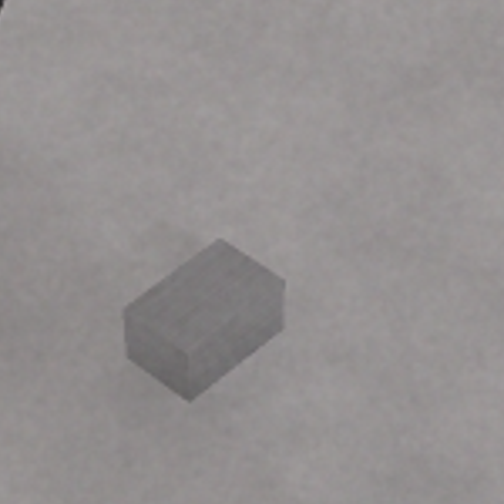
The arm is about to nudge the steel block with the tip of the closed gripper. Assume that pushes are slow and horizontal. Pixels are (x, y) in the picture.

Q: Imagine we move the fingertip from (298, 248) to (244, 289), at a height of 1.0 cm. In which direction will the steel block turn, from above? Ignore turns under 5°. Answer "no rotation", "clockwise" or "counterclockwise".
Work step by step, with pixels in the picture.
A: In the picture, it goes mostly left.
The center of mass is at (205, 318).
The push's line passes through the center of mass.
Pushing left, through the center of mass, slides it with almost no turn.
Answer: no rotation
